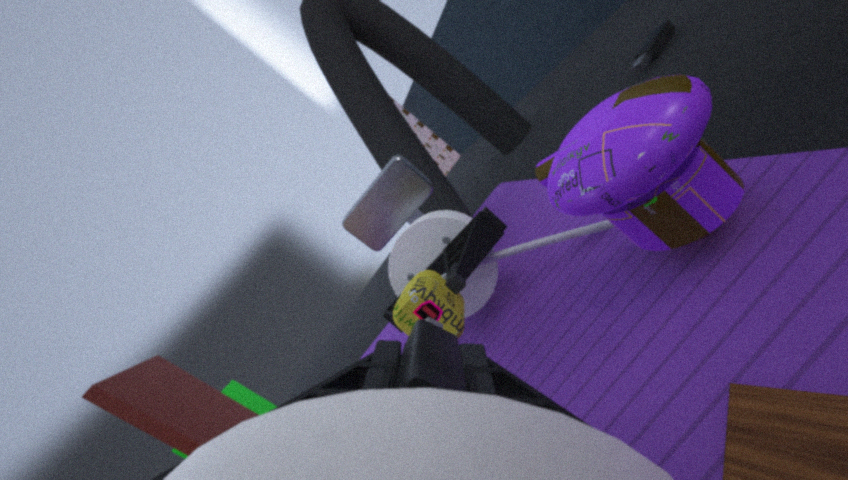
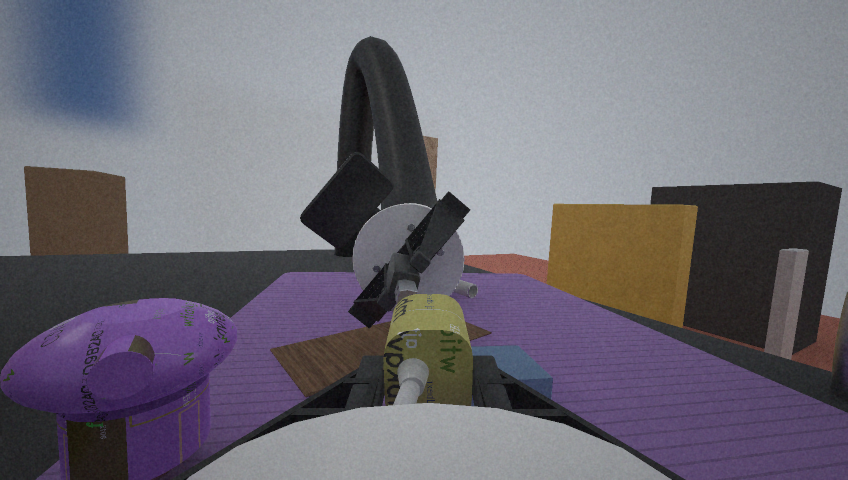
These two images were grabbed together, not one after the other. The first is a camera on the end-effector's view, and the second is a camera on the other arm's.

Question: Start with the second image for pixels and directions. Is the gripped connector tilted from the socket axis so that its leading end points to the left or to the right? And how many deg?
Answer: right, 9 deg
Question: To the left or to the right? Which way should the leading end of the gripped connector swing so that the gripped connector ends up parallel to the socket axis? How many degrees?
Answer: left, 9 deg
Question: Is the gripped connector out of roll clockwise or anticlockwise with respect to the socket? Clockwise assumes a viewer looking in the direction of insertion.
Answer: anticlockwise
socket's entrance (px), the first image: (429, 312)
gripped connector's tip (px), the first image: (431, 329)
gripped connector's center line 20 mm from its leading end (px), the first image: (430, 355)
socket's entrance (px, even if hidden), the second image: (416, 324)
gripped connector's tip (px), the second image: (406, 298)
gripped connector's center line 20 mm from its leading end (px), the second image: (402, 281)
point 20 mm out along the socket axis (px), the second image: (418, 300)
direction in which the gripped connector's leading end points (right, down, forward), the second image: [0.14, 0.23, -0.96]
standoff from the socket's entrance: 20.9 mm
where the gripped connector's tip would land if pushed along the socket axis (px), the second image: (402, 323)
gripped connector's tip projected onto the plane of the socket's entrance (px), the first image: (436, 304)
